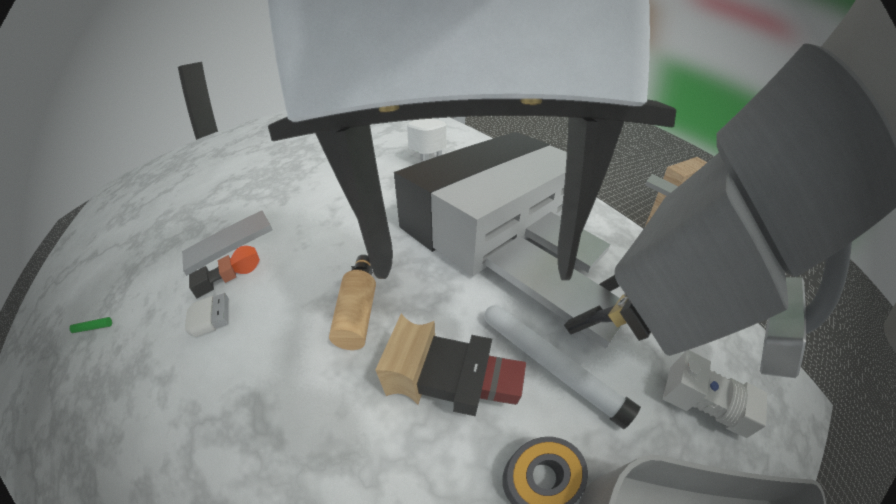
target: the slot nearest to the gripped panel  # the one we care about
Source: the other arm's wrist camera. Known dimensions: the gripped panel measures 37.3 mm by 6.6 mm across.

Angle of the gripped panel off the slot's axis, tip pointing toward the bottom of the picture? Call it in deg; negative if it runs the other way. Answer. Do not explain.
0.0
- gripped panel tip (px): (502, 249)
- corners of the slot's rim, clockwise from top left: (483, 256), (517, 233), (515, 241), (482, 264)
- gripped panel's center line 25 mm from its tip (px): (530, 267)
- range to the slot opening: 22.8 cm
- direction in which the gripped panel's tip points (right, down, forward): [-0.67, -0.48, 0.56]
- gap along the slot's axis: 2.1 mm
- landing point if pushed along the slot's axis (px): (500, 248)
